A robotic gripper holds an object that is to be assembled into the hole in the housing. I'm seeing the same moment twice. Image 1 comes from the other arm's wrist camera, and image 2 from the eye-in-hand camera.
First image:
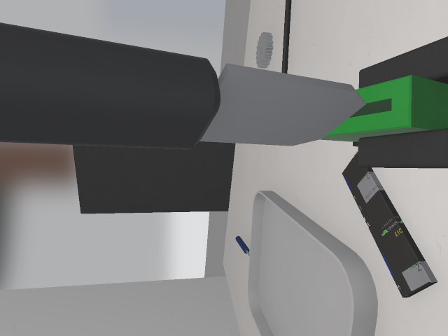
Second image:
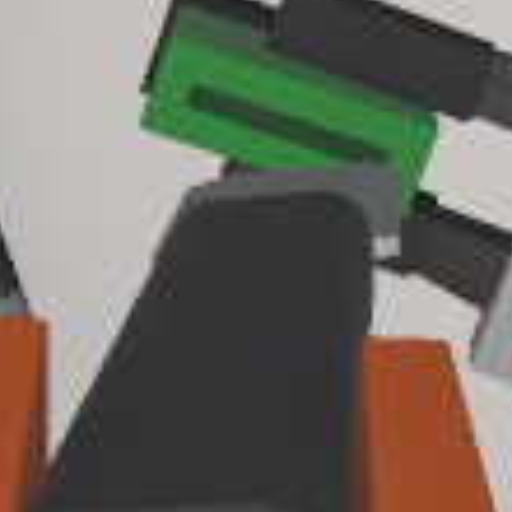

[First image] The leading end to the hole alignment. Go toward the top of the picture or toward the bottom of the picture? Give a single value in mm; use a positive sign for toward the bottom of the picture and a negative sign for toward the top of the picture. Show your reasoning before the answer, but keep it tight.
Leading end at (341, 121), hole at (347, 112)
Gap along the axis ≈ 5.5 mm
Pushed straight in, it lands at (355, 123)
Its miss has a component of 9.7 px toward the bottom of the picture
Scale that way ≈ 3.68 px/mm
Offset = 9.7 / 3.68 = 2.6 mm
=> -2.6
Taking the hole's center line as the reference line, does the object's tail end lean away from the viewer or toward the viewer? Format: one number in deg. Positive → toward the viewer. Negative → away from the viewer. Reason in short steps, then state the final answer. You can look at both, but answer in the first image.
Leading end at (341, 121)
50 mm back along its center line: (151, 102)
If it were straight, that would be at (155, 101)
The difference has a component of 4.3 px away from the viewer
At about 1.29 px/mm, that's 4.3 / 1.29 = 3.3 mm
Its tail end leans asin(3.3 / 50) = 4° that way, so its leading end points toward the viewer
=> -4
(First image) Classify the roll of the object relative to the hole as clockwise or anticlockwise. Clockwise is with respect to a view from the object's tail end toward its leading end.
anticlockwise
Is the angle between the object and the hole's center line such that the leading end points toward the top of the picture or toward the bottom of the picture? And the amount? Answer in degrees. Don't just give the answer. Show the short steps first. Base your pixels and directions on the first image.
Leading end at (341, 121)
50 mm back along its center line: (151, 102)
If it were straight, that would be at (155, 101)
The difference has a component of 2.2 px toward the bottom of the picture
At about 5.27 px/mm, that's 2.2 / 5.27 = 0.4 mm
Its tail end leans asin(0.4 / 50) = 0° that way
=> 0 deg
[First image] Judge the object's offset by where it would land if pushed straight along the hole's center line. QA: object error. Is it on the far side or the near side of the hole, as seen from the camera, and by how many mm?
Near side, 3.3 mm
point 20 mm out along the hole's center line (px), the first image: (292, 105)
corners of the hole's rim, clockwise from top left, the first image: (314, 114), (391, 98), (391, 110), (314, 123)
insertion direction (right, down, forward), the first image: [0.89, 0.00, 0.46]
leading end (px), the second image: (299, 171)
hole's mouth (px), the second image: (288, 128)
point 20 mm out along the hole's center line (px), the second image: (287, 169)
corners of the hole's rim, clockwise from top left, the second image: (192, 82), (392, 151), (384, 174), (184, 105)
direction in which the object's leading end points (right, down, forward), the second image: [0.14, -0.21, 0.97]
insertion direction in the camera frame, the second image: [0.08, -0.24, 0.97]
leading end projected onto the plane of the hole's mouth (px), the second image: (299, 160)
